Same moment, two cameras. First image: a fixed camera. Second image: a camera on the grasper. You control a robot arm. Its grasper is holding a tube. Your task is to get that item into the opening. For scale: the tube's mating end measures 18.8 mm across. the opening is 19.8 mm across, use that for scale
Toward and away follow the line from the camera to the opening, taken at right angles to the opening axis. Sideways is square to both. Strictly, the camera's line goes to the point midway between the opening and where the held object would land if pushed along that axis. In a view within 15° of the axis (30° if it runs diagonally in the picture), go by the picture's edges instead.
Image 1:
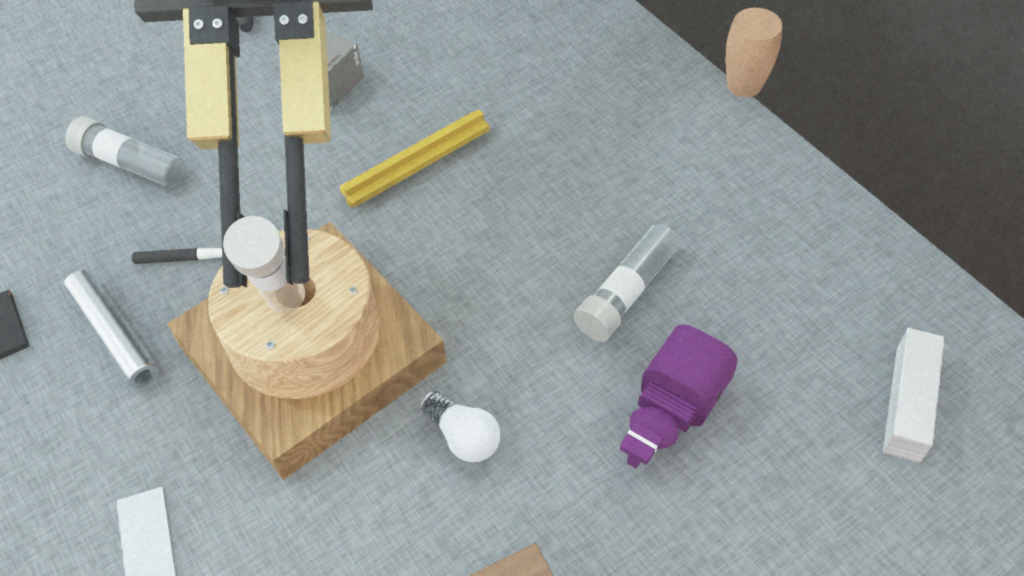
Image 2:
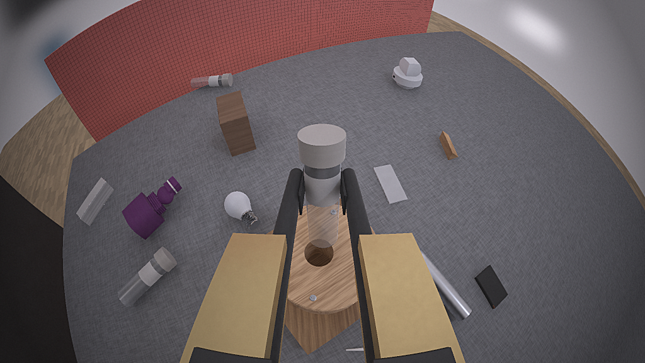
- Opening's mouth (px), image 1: x=295, y=291
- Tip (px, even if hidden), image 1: x=285, y=294
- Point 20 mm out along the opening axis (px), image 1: x=287, y=267
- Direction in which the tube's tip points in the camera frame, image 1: [-0.02, 0.29, 0.96]
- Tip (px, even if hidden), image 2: x=323, y=237
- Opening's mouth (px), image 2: x=318, y=252
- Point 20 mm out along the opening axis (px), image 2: x=319, y=242
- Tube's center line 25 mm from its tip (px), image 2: x=322, y=210
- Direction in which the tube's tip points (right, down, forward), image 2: [0.01, 0.79, 0.61]
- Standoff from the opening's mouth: 0.86 cm
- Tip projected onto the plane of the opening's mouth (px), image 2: x=323, y=241
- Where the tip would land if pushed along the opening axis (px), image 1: x=289, y=304
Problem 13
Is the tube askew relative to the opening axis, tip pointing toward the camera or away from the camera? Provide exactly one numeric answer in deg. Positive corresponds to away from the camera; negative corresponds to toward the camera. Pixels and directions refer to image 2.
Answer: -18
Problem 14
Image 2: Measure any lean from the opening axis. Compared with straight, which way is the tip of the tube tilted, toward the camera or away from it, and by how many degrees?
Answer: Toward the camera, 18°
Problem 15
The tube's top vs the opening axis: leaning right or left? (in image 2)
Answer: Left
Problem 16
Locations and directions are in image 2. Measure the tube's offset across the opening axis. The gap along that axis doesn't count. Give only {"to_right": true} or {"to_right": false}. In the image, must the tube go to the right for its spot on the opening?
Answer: {"to_right": false}
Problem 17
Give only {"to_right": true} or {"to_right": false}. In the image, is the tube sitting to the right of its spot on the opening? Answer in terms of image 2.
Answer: {"to_right": true}
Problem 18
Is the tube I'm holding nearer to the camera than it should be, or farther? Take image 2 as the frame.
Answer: It's farther than it should be.
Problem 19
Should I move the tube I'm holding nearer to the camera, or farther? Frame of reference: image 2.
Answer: I should move it nearer.
